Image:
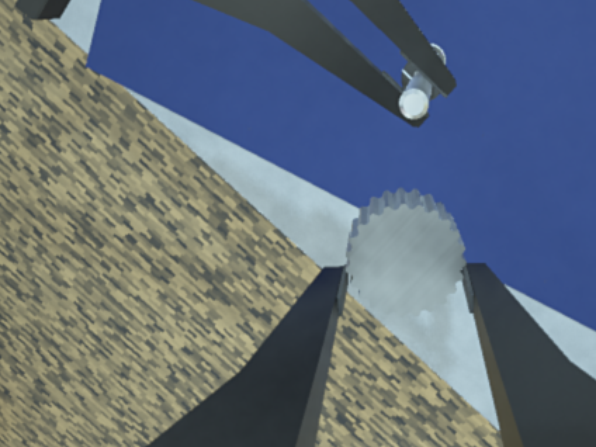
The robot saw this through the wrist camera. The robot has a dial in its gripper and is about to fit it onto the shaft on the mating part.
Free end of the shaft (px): (413, 104)
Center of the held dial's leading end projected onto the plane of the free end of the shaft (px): (404, 239)
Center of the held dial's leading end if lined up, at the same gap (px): (413, 105)
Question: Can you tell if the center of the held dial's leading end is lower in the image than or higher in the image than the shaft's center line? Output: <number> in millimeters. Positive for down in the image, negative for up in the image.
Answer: 34
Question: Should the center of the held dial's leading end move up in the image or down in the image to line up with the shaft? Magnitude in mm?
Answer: 34 mm up
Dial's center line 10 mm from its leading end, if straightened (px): (400, 256)
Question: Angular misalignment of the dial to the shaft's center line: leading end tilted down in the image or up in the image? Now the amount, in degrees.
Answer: 2° down
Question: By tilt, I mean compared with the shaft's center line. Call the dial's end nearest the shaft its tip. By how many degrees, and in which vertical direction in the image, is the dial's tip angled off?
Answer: 2° down
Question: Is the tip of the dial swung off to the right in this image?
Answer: No.
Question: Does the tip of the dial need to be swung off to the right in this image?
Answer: Yes.
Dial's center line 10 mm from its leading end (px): (405, 254)
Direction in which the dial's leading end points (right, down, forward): [-0.07, -0.38, 0.92]
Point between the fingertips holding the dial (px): (405, 271)
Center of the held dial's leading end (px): (403, 241)
